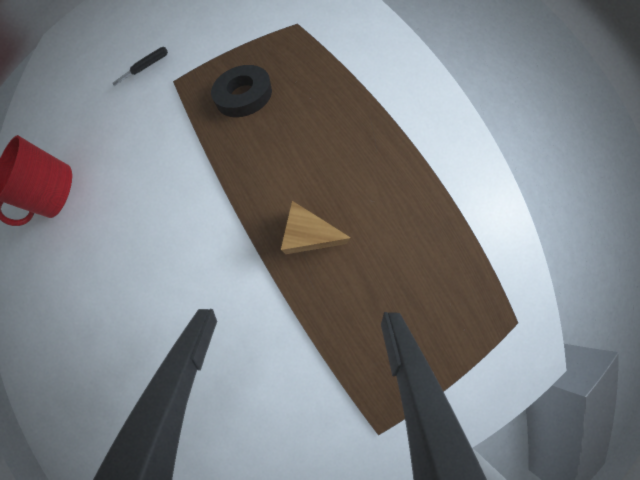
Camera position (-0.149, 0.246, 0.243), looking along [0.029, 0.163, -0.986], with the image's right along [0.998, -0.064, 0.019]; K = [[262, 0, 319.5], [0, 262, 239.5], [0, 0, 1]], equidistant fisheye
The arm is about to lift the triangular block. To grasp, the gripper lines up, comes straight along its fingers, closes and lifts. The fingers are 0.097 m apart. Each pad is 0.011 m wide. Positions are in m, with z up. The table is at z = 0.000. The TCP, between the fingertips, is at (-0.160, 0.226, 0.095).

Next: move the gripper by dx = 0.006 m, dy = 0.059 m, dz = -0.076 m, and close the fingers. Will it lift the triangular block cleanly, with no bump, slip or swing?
Yes.
